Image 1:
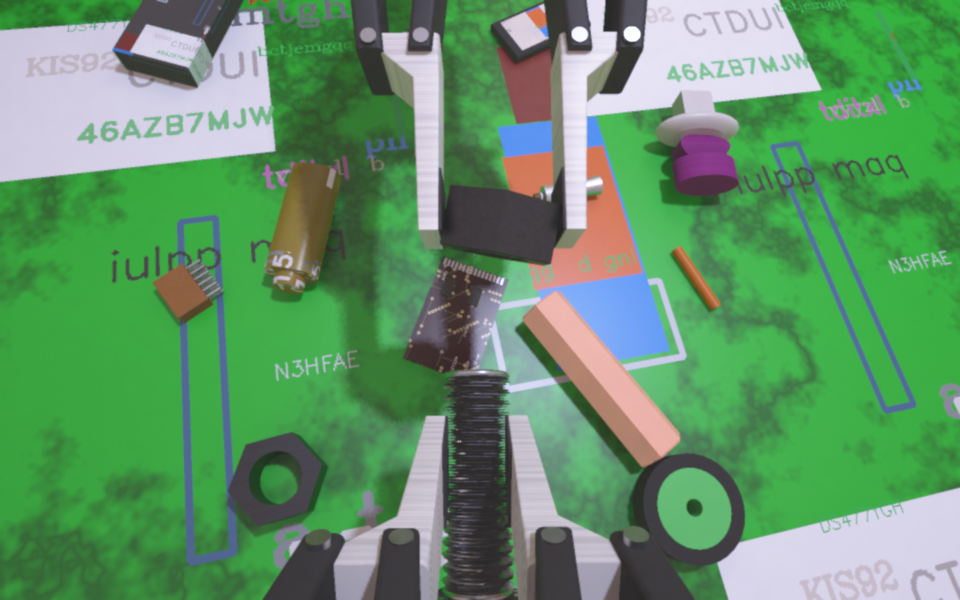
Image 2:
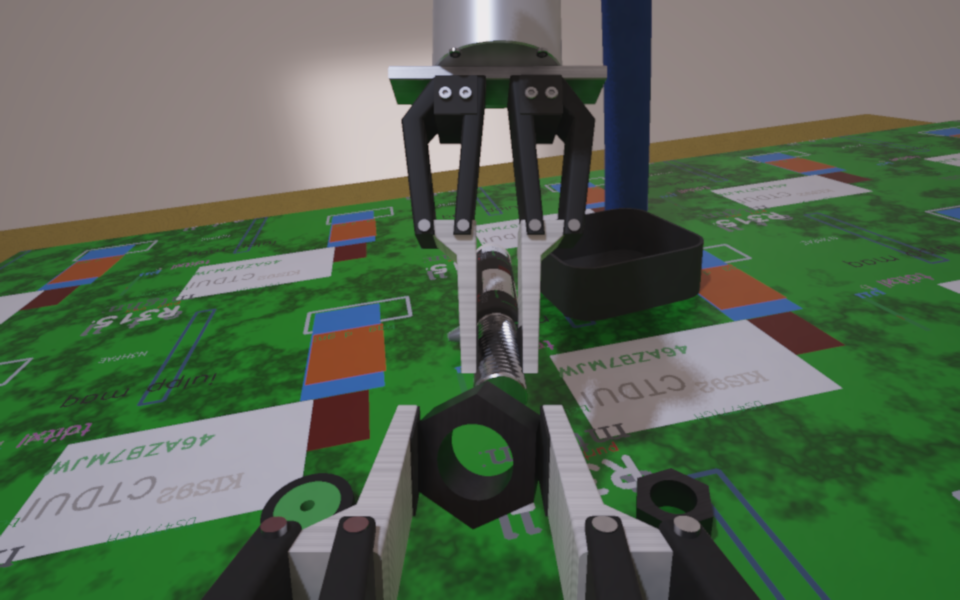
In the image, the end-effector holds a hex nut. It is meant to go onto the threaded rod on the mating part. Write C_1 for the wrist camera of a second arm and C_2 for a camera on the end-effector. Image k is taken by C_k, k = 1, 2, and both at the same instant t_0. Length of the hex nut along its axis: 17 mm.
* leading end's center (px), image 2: (485, 441)
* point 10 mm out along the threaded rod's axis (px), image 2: (501, 413)
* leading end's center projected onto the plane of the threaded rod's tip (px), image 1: (496, 370)
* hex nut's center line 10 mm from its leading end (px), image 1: (500, 222)
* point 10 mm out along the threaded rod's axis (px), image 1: (476, 339)
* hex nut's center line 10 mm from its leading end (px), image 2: (479, 453)
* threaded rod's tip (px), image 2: (500, 398)
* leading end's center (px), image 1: (494, 255)
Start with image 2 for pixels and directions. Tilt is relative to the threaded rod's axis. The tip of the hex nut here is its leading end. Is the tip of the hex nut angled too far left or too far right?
Too far right
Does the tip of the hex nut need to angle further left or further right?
Further left
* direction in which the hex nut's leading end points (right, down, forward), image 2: [0.19, -0.06, 0.98]
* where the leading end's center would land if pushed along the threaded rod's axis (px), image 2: (484, 384)
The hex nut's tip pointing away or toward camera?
away
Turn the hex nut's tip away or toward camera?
toward
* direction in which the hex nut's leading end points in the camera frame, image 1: [-0.18, 0.98, 0.03]
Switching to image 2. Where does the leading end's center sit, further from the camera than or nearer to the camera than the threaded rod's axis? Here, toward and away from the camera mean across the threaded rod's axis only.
nearer
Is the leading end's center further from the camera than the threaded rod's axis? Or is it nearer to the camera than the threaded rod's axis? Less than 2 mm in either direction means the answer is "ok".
nearer
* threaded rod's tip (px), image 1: (476, 373)
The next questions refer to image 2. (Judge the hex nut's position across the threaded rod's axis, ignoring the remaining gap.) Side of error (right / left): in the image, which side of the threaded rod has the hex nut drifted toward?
Left
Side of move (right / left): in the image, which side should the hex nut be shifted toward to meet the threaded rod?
Right
